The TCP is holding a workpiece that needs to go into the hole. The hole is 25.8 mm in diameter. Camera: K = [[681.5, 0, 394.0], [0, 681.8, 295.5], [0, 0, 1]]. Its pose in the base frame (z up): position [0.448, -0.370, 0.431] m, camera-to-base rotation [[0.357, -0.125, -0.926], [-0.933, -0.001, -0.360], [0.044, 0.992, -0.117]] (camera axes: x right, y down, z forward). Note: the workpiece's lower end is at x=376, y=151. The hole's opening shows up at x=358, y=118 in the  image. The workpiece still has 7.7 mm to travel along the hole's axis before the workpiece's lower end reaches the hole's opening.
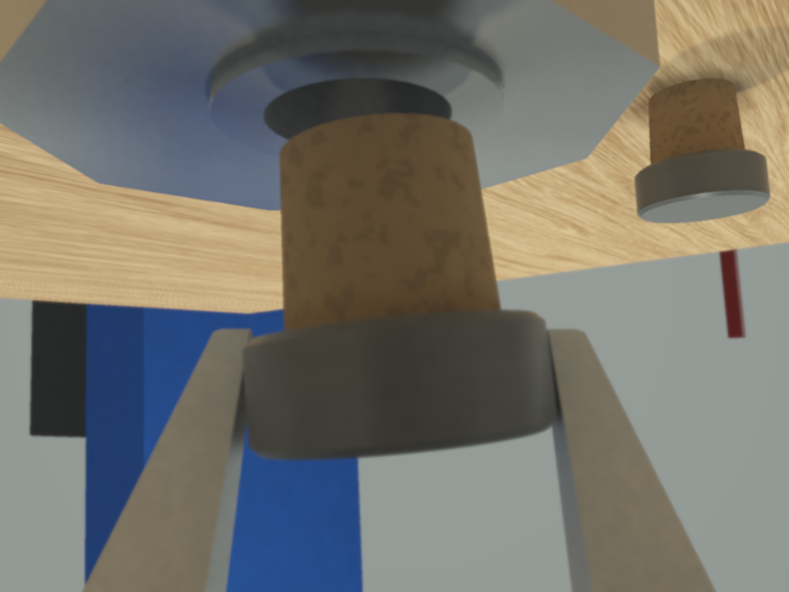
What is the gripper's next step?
Tilt the workpiece's tail end 3 deg to the left, pivoting on its leading end. Move the workpiece 2.2 mm to the left and 8.6 mm further from the camera. Then push it straight in.

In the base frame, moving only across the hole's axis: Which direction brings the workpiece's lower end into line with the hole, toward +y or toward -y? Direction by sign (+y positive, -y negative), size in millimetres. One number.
-0.8

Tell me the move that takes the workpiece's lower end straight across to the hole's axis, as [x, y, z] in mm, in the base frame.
[-8.8, -0.8, 0.0]

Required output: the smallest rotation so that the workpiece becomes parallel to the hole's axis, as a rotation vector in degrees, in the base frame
[-3, -1, 0]

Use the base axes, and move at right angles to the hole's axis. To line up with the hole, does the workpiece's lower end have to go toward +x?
No

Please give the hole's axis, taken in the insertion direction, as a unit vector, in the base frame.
[0.00, 0.00, -1.00]
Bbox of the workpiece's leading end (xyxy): [279, 113, 472, 180]
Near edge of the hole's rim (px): x=355, y=78
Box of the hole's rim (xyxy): [263, 78, 452, 149]
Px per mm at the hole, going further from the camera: 2.7
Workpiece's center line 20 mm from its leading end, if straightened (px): x=383, y=312
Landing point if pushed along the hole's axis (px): x=374, y=92
